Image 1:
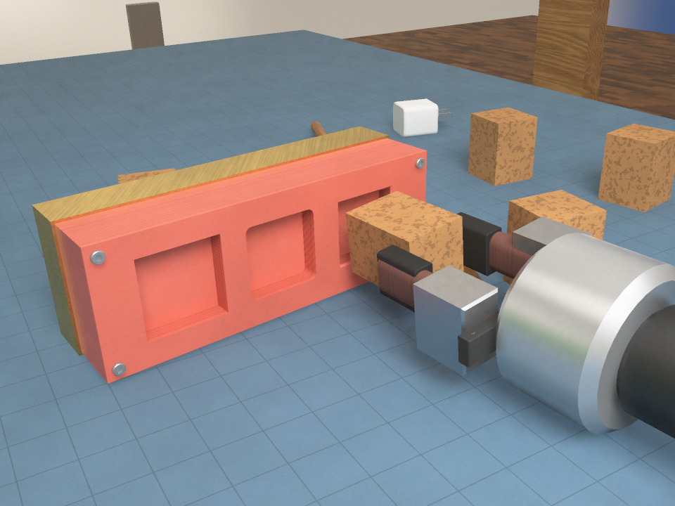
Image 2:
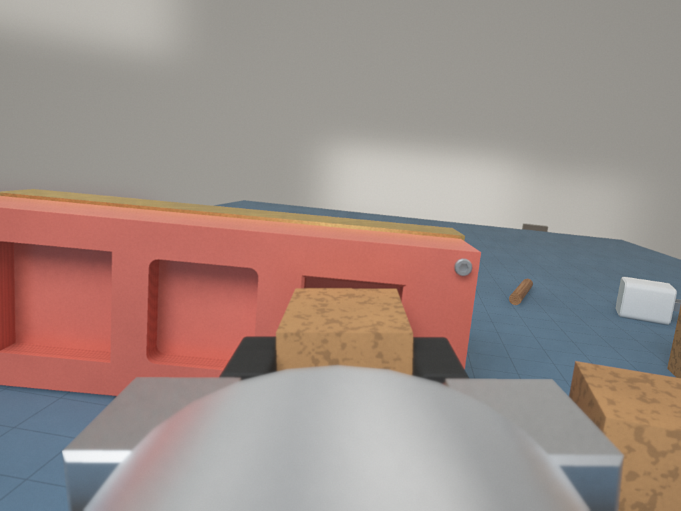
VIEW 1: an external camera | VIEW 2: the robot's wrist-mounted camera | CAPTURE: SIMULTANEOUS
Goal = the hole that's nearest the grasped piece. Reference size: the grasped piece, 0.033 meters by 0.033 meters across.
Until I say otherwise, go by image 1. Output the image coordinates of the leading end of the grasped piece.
(374, 231)

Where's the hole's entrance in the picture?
(366, 226)

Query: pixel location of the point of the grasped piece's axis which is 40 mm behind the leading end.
(429, 257)

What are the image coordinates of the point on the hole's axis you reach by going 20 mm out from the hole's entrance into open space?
(392, 238)

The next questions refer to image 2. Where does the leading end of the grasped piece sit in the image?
(345, 336)

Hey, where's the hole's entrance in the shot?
(349, 330)

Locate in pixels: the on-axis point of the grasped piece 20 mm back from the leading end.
(345, 359)

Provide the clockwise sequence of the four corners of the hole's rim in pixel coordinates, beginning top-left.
(304, 278), (403, 287), (392, 381), (296, 372)

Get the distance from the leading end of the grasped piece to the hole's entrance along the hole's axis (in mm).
7.6 mm

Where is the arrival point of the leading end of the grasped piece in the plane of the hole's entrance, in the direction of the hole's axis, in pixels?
(346, 329)

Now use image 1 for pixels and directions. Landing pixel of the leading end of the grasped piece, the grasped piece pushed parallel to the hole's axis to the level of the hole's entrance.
(364, 226)

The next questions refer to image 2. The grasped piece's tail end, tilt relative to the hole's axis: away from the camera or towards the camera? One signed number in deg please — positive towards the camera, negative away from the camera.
0

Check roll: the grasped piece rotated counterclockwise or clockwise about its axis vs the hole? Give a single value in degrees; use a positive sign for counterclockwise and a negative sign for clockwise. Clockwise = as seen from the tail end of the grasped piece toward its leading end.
5

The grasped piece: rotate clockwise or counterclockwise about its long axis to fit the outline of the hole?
clockwise

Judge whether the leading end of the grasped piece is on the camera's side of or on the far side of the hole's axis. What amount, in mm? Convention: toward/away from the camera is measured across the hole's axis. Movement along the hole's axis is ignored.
camera's side, 0.2 mm

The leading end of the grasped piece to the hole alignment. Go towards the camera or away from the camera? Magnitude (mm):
away, 0.2 mm

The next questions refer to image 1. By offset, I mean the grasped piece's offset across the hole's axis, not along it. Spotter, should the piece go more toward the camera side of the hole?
No
